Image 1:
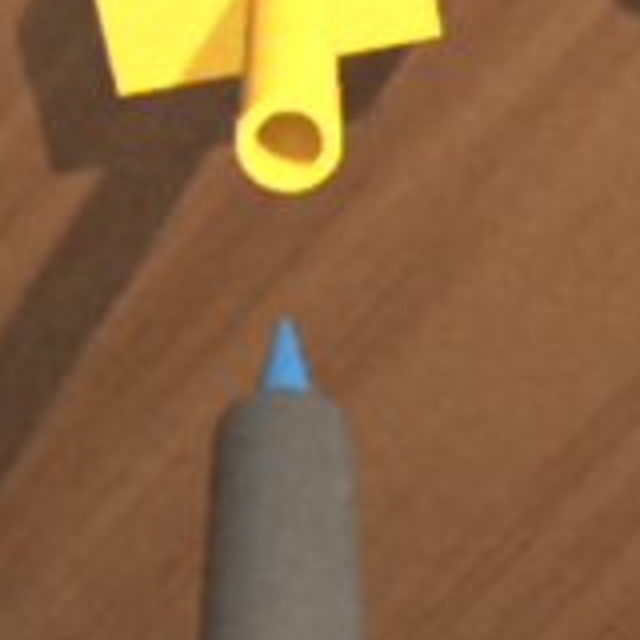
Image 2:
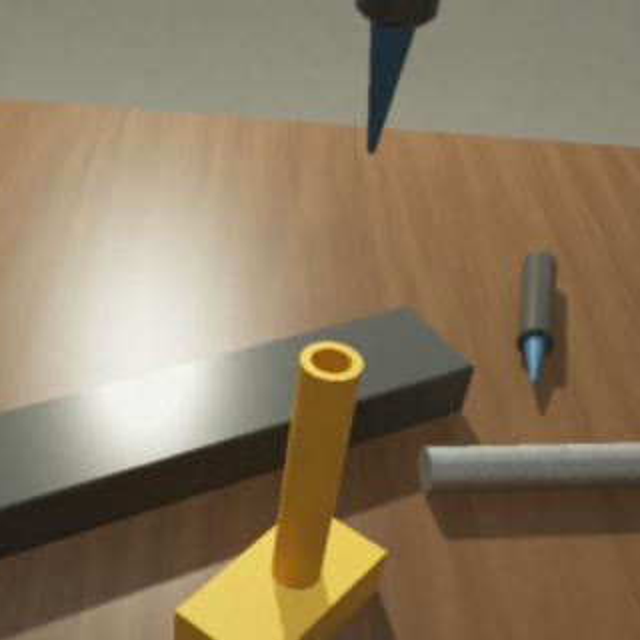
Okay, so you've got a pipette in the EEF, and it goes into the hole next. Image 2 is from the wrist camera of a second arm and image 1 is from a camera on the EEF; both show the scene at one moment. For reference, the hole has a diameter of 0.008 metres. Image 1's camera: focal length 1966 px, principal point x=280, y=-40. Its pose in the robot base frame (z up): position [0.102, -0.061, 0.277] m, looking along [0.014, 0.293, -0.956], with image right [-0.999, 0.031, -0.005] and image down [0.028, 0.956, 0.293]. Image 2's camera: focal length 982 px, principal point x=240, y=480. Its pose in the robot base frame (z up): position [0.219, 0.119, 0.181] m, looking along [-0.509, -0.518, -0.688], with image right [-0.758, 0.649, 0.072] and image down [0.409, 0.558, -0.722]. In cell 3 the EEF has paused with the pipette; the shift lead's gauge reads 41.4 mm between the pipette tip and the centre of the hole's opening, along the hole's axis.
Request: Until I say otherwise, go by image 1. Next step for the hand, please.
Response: Shift the pipette 1 mm toward the camera. Then push it straight in.

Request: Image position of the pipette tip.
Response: x=283, y=326

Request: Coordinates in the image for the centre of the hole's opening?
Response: x=288, y=142

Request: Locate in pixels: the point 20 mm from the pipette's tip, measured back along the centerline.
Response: x=282, y=441

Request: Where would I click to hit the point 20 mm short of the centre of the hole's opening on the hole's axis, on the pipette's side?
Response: x=288, y=217

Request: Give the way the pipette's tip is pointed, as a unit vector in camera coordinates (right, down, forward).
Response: [0.01, -0.30, 0.96]

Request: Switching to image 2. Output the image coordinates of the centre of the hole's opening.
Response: x=331, y=360

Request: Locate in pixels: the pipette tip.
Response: x=371, y=151

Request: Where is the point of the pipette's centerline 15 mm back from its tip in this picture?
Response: x=388, y=53

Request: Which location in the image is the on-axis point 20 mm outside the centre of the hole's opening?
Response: x=347, y=266

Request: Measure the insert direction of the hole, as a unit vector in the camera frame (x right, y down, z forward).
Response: [-0.07, 0.72, 0.69]

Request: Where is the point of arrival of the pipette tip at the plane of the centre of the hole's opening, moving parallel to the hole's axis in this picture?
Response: x=334, y=365

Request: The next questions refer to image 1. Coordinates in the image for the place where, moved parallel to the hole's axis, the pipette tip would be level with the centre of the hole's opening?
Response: x=284, y=152

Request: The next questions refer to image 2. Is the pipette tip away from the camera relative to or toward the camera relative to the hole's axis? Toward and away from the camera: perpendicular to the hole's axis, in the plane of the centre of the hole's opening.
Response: toward

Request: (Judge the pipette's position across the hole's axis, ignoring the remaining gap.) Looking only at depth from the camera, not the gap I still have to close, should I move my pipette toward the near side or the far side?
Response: Toward the far side.
